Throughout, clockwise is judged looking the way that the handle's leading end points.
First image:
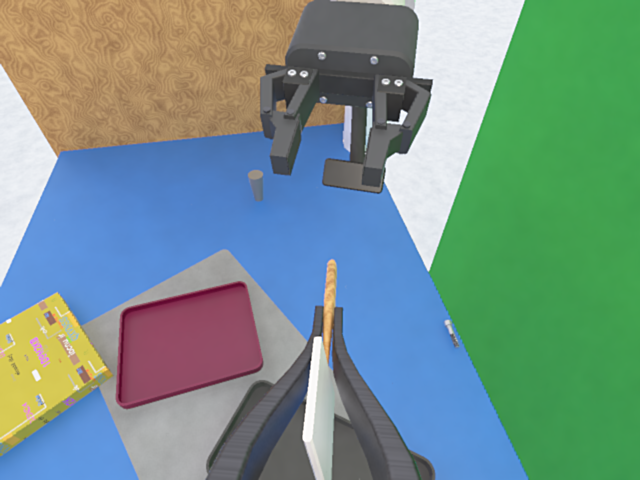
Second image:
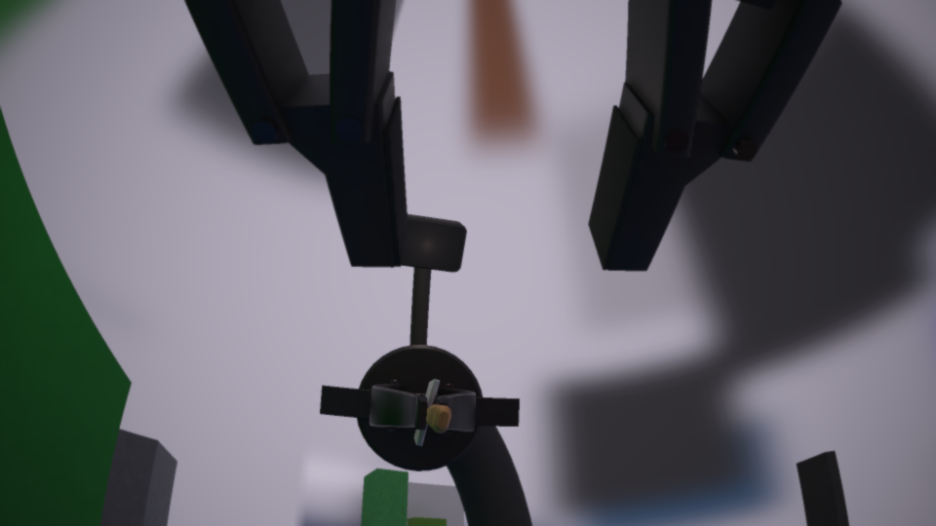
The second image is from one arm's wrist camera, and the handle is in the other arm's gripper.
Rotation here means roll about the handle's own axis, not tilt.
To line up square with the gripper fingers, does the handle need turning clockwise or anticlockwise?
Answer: clockwise
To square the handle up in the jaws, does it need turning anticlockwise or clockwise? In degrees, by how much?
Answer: clockwise, 12 degrees
